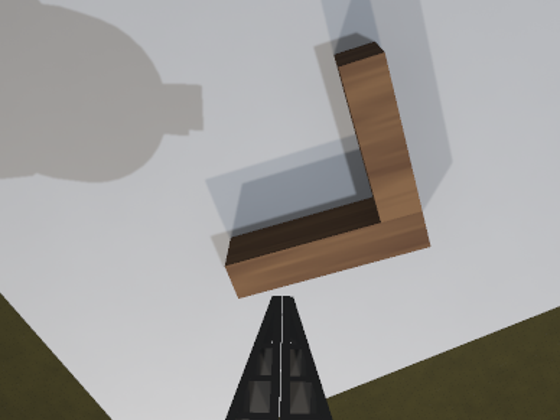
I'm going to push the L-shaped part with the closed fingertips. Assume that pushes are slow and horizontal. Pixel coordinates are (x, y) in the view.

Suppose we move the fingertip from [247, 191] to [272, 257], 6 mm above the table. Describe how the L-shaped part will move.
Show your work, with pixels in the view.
In the view, it goes mostly down.
The center of mass is at [346, 197]. Projected to the push's height, it's at [345, 189].
The push's line passes left of the center of mass.
Pushing down, left of the center of mass, turns it counterclockwise.
Answer: It slides, and turns counterclockwise by about 15° (seen from above).
